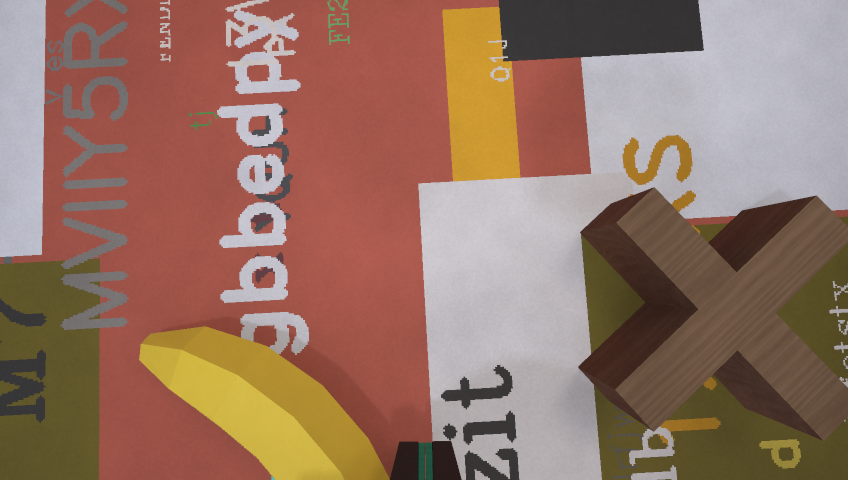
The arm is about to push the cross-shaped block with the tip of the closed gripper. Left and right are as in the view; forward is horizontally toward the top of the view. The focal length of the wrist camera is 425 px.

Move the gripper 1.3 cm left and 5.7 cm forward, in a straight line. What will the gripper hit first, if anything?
Nothing

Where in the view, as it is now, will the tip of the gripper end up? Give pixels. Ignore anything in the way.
(383, 260)
